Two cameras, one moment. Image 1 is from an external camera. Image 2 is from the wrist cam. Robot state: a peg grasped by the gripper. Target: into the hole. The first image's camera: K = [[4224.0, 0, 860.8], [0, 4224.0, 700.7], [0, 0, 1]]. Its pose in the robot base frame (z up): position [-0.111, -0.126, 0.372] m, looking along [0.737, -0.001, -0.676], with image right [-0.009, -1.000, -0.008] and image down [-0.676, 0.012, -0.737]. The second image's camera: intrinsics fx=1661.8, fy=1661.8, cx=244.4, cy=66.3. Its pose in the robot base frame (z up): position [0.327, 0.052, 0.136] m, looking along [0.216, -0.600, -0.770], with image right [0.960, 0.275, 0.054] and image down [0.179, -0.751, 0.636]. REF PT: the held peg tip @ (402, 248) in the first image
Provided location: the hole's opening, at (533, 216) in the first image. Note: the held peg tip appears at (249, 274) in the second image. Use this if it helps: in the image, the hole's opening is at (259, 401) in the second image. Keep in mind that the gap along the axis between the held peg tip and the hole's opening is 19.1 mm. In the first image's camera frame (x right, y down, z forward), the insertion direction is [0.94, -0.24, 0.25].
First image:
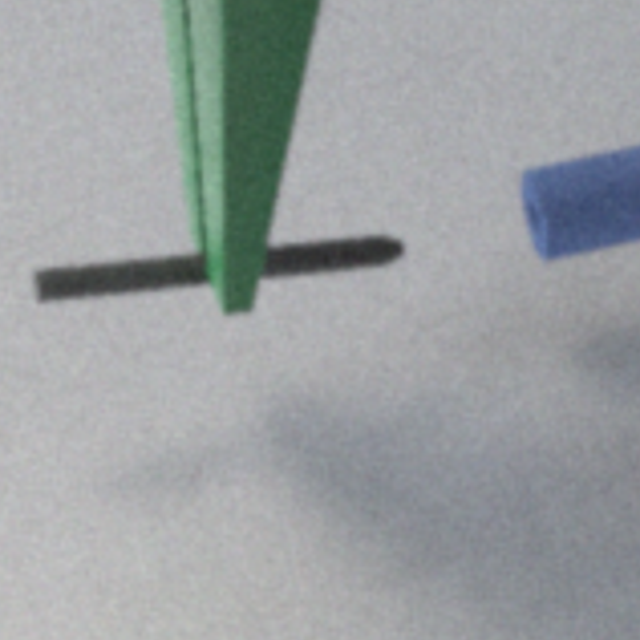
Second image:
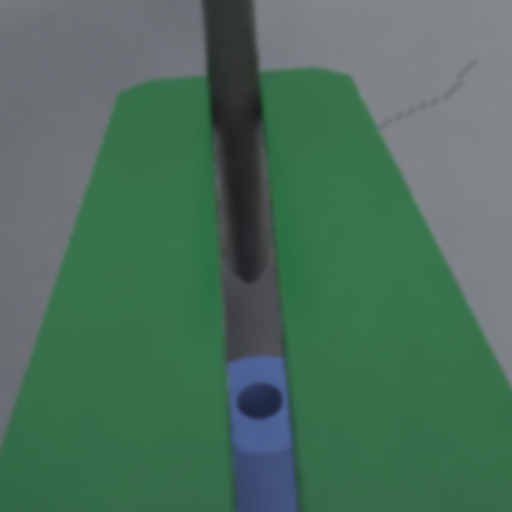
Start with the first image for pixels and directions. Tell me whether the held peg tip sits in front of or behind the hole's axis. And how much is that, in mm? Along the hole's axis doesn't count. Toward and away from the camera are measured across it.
0 mm
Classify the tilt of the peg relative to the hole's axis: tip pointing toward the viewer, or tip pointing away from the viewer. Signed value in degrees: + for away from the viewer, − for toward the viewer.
4
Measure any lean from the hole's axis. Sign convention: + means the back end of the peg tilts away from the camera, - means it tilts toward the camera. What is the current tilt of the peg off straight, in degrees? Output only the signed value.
-4
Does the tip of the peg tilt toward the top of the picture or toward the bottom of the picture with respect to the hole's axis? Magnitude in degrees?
down, 6°
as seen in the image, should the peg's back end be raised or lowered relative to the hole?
it should be lowered.
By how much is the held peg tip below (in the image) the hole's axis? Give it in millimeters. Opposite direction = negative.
1
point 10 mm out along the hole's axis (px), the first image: (465, 231)
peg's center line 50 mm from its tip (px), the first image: (45, 285)
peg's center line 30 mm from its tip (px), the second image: (233, 72)
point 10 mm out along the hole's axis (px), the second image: (254, 339)
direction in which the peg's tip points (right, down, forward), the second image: [0.05, 0.68, 0.73]
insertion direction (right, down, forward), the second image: [0.06, 0.77, 0.64]
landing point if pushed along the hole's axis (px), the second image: (259, 396)
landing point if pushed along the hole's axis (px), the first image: (533, 220)
